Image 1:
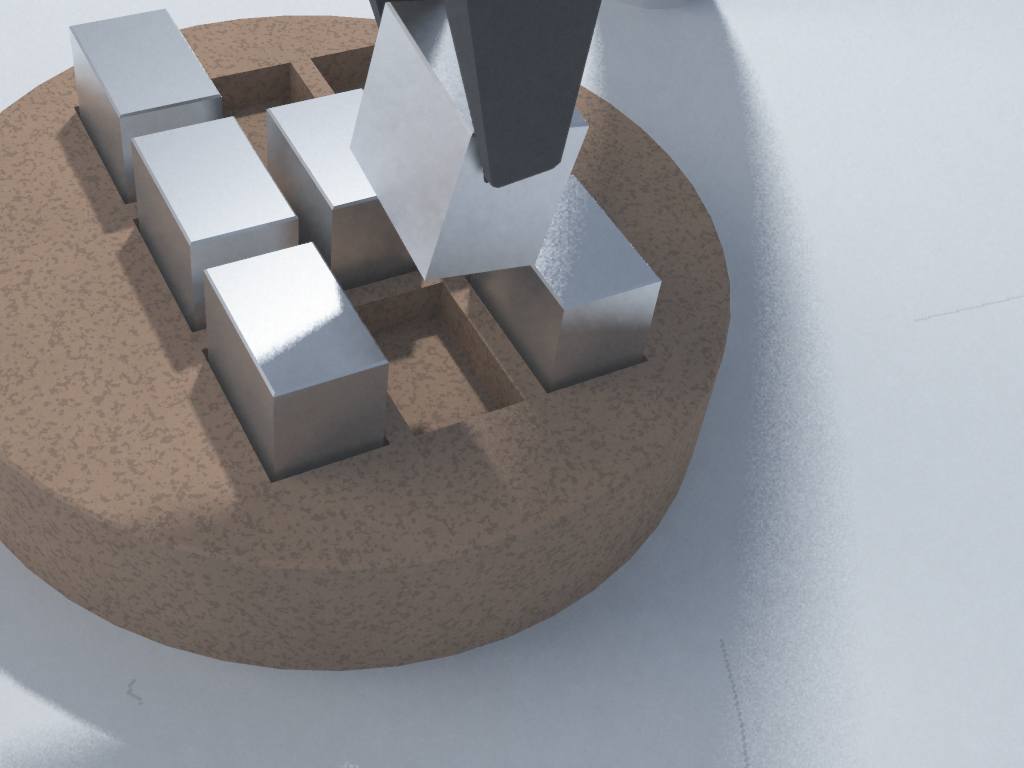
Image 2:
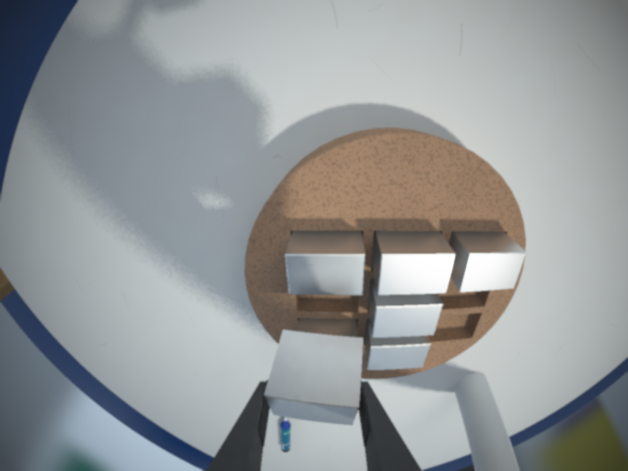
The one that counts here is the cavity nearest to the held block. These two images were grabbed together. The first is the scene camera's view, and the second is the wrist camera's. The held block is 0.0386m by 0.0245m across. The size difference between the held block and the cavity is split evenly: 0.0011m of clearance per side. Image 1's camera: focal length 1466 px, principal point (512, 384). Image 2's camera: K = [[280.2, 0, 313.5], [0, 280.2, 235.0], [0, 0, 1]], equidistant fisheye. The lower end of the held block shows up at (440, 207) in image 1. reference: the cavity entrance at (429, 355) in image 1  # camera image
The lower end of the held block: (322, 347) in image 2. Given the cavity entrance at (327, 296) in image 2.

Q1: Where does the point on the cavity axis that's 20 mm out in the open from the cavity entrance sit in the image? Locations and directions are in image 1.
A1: (435, 290)
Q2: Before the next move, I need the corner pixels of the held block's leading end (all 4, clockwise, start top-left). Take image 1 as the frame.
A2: (352, 151), (453, 141), (530, 264), (425, 280)
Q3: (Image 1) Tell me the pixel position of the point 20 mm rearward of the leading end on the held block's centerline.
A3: (464, 130)
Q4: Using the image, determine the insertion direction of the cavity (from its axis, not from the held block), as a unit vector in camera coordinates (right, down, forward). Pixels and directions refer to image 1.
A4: [-0.11, 0.68, 0.73]
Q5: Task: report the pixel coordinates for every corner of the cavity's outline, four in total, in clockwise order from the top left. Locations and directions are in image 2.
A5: (294, 278), (360, 279), (358, 312), (297, 311)
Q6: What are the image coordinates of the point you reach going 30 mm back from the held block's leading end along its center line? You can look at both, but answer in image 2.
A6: (313, 400)
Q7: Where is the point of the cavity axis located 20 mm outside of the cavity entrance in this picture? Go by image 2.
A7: (326, 317)
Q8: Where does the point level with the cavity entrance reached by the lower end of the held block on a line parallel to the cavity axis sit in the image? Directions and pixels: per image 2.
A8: (326, 294)
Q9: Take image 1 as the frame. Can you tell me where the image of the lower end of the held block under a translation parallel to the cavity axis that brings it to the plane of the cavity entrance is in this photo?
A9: (425, 359)
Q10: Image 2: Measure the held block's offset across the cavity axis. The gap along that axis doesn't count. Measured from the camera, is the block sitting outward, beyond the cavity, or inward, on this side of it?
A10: Inward
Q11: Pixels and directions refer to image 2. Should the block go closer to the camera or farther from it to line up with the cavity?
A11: Farther
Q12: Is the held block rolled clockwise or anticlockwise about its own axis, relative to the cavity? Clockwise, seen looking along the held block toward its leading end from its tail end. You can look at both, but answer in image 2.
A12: Clockwise
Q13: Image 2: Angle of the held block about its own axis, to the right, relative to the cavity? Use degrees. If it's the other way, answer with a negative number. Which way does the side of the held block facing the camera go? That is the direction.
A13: 2
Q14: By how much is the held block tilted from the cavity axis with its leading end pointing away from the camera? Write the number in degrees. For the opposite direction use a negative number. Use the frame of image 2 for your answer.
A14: -8
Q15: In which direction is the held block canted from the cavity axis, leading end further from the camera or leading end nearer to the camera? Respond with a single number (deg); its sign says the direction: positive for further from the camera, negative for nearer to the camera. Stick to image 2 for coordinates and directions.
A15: -8
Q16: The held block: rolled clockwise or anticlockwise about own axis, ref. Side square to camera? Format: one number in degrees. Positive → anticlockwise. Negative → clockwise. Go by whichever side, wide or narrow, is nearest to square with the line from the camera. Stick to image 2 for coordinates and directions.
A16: 5
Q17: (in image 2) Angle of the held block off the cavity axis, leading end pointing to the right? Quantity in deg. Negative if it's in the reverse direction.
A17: 4
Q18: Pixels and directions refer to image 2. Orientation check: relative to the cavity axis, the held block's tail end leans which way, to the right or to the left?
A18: Left
